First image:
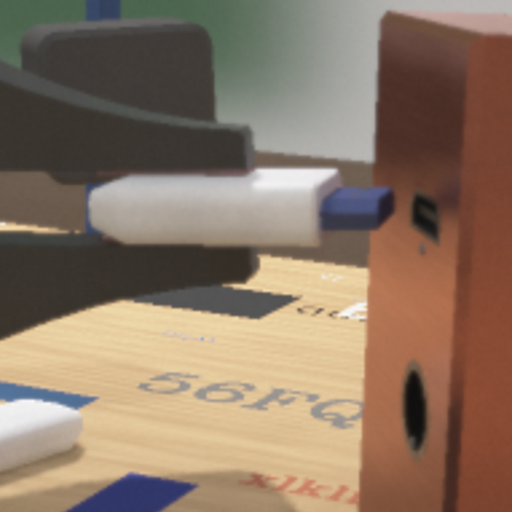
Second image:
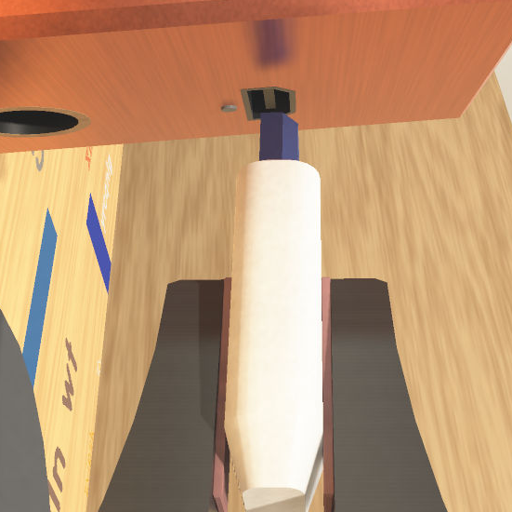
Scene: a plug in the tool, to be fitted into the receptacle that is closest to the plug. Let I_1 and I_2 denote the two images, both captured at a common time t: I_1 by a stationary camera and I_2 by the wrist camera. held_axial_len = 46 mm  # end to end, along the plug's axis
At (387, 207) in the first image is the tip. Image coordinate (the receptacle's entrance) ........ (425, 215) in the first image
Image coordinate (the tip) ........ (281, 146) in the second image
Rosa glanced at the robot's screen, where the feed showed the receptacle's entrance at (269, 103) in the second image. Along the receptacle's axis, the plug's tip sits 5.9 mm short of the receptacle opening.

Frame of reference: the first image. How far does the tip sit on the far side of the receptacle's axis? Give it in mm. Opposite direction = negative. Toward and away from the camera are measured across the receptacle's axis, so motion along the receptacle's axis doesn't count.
0.6
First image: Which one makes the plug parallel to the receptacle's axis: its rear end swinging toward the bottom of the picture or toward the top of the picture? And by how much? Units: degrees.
1 deg down
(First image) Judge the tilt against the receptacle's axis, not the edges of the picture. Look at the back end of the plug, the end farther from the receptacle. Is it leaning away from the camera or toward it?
Away
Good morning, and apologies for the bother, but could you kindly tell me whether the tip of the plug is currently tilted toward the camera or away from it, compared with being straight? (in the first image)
Toward
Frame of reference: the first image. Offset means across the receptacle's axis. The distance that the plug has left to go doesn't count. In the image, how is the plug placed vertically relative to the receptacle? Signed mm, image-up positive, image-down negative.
+1.2 mm
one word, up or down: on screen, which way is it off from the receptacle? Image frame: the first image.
up
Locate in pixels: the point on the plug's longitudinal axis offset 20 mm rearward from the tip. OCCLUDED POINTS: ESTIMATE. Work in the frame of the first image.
(261, 206)
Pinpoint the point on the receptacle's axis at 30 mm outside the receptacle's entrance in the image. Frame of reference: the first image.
(232, 215)
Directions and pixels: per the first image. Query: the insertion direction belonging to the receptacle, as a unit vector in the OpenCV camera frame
[0.96, -0.02, 0.26]
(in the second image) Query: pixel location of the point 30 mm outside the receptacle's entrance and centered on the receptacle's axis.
(287, 336)
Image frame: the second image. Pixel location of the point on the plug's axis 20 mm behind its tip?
(278, 282)
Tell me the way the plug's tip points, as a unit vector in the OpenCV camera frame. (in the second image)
[0.01, -0.83, 0.56]
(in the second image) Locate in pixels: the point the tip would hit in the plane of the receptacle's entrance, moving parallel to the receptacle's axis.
(277, 101)
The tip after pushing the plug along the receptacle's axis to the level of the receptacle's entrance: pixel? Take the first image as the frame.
(424, 207)
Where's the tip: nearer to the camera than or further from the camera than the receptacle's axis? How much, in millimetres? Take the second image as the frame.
0.8 mm nearer
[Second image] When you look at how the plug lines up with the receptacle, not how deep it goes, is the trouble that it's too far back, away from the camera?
No
